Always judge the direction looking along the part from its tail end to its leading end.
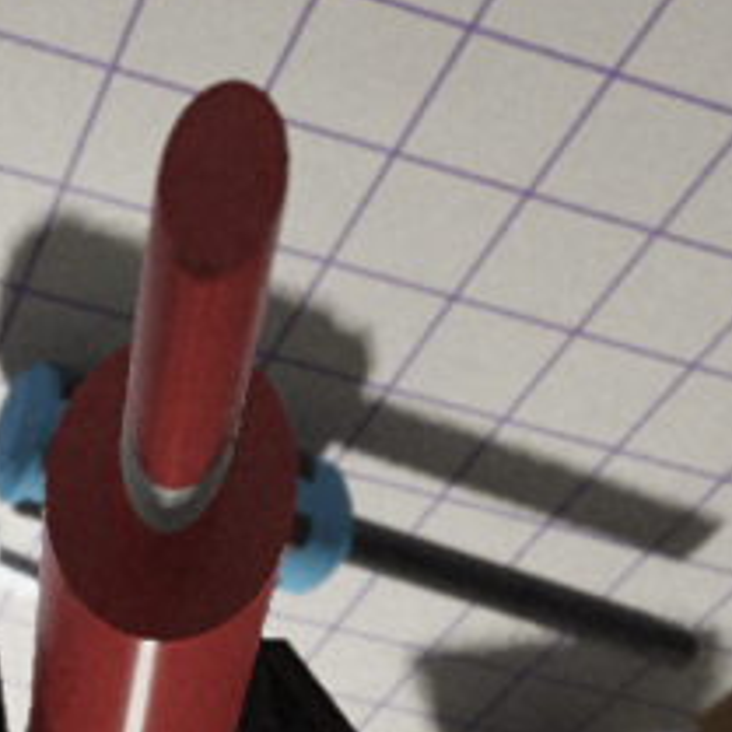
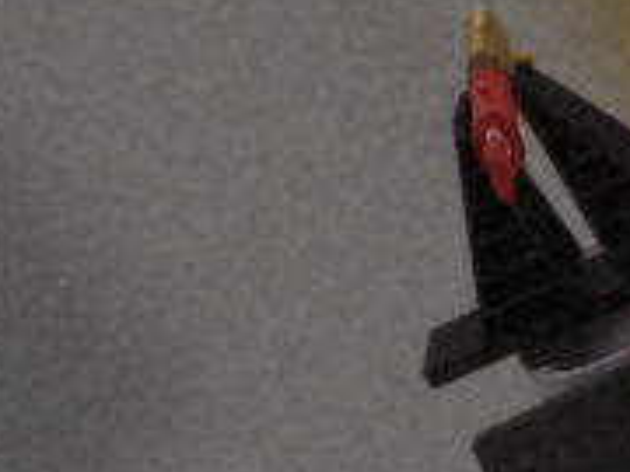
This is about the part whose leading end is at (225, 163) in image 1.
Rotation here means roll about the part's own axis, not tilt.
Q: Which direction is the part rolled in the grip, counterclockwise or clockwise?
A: Counterclockwise
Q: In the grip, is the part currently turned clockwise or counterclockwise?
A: Counterclockwise
